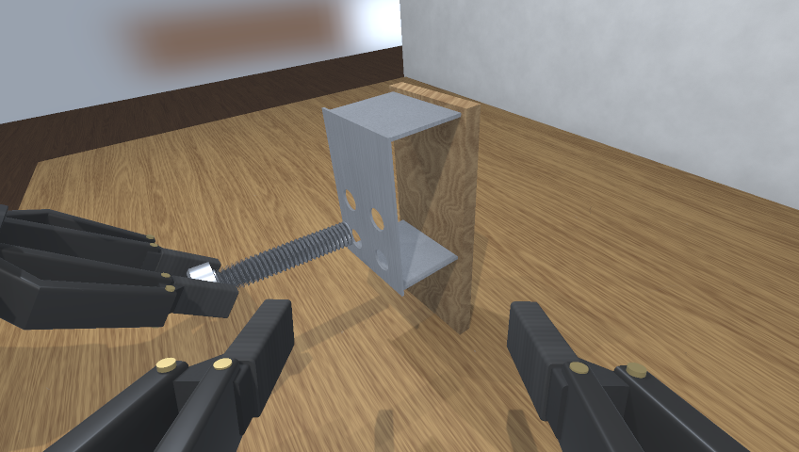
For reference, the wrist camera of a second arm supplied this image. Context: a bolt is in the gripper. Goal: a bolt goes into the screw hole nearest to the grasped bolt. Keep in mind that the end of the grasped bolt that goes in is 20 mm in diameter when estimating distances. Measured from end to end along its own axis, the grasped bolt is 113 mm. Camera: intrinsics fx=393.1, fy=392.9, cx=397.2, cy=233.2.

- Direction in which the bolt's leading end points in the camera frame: [0.83, -0.34, 0.43]
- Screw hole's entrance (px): [376, 219]
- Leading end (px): [348, 232]
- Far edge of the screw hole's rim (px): [371, 221]
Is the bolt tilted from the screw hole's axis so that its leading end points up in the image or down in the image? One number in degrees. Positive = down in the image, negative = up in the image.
3
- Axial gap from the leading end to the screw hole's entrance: 27 mm
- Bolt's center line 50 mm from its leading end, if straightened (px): [288, 260]
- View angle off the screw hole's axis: 65 degrees
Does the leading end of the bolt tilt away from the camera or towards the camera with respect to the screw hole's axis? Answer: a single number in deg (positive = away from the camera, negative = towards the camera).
-2
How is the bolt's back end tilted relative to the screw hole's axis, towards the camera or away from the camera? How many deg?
Away, 2 degrees
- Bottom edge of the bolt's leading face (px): [352, 243]
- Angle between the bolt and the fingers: 39 degrees
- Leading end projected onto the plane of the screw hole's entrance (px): [376, 219]
